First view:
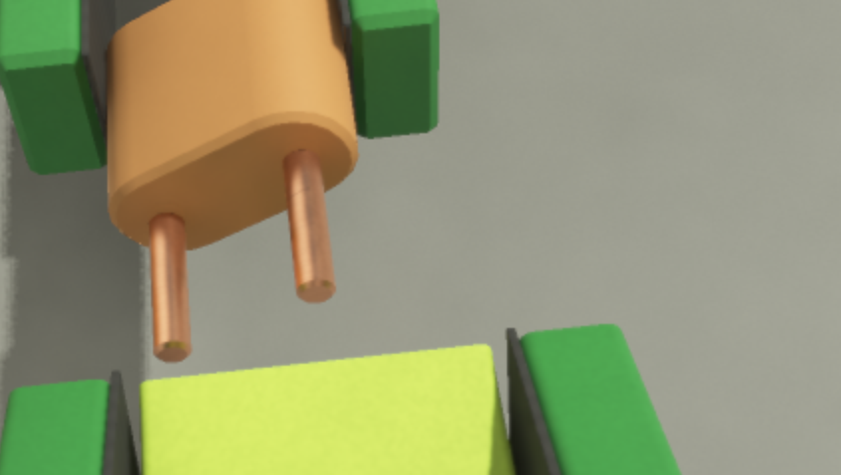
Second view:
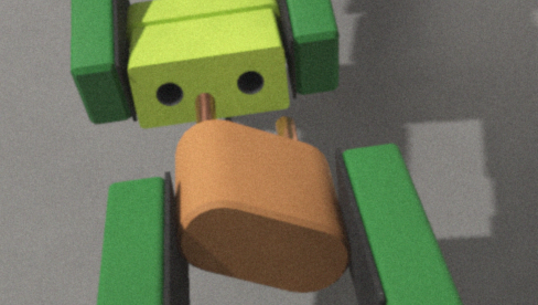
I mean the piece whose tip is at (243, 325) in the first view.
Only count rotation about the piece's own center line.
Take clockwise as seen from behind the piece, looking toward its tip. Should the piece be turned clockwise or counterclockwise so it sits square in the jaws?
counterclockwise
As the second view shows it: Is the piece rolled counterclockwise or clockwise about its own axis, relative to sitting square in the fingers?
clockwise
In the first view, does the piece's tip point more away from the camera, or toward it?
toward
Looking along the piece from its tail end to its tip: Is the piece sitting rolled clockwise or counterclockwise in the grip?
clockwise
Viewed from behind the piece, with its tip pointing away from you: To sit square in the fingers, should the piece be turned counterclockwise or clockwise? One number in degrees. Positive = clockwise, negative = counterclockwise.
-28
